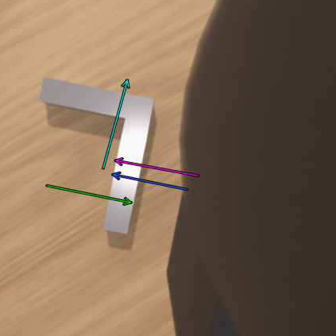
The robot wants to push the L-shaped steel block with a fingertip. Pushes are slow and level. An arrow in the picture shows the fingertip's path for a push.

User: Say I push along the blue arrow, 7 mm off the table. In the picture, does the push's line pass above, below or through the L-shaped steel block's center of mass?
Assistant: Below it

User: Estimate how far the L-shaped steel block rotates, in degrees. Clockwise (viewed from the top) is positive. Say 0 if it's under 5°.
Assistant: 15
